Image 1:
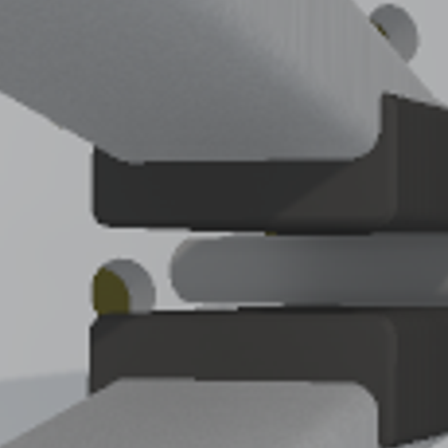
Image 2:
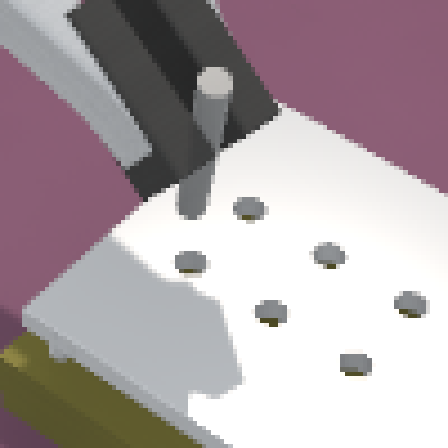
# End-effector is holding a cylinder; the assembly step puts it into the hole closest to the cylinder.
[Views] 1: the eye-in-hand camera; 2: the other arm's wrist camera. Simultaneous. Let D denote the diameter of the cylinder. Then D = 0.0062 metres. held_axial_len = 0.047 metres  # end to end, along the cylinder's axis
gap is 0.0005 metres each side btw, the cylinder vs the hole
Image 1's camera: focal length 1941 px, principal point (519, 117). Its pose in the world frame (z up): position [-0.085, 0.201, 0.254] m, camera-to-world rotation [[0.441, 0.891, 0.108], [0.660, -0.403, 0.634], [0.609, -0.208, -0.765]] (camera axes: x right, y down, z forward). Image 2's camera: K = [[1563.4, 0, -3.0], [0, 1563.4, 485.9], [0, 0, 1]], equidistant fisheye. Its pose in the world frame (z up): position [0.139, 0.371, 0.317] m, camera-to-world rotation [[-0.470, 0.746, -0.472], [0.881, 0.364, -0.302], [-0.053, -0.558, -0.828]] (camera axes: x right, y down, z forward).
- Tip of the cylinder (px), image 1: (193, 270)
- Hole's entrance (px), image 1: (123, 294)
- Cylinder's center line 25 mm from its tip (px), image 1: (393, 270)
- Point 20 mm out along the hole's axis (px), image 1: (220, 264)
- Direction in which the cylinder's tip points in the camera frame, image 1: [-0.80, 0.05, 0.60]
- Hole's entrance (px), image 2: (190, 263)
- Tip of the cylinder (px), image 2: (191, 205)
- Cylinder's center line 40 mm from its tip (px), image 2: (211, 103)
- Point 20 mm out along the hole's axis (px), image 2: (195, 196)
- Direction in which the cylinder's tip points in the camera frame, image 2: [0.02, 0.29, 0.96]
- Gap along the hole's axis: 16.6 mm
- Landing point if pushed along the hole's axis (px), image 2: (187, 260)
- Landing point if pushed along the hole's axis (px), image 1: (115, 294)

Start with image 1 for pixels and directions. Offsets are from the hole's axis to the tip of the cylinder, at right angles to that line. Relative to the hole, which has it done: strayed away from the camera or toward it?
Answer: toward

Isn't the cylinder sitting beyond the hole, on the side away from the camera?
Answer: No

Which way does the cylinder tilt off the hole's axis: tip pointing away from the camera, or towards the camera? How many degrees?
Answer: Towards, 12°

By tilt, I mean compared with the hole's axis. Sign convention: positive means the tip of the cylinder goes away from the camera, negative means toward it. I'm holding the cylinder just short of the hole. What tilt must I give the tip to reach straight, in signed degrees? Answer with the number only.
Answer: 12

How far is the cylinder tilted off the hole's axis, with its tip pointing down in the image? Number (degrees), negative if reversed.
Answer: -12

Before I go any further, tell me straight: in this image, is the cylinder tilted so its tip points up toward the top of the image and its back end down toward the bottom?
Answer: Yes
